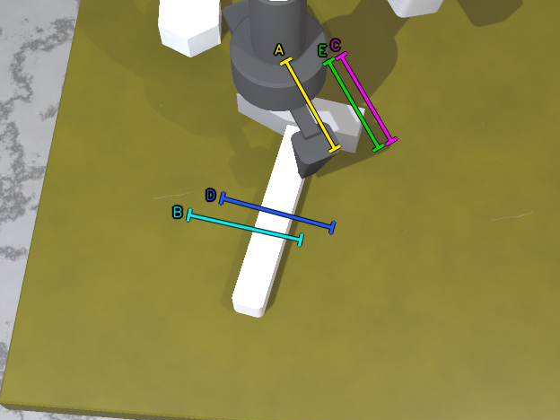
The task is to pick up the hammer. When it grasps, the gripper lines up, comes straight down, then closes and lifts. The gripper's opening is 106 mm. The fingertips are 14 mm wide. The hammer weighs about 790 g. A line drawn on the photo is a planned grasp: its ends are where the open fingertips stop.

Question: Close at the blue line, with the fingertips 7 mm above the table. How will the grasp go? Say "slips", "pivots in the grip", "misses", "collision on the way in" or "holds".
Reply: pivots in the grip
